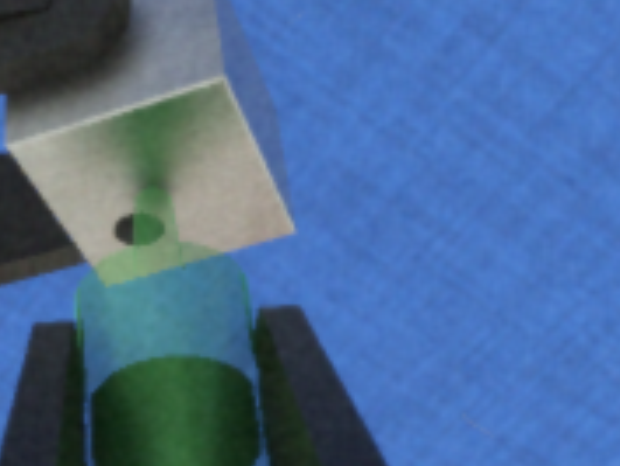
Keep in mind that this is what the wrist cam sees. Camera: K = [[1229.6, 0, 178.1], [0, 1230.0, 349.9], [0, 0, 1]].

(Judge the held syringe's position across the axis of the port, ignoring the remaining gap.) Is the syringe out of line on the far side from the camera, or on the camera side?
On the camera side, 5.5 mm.
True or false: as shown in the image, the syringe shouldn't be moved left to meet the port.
False
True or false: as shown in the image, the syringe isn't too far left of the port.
True
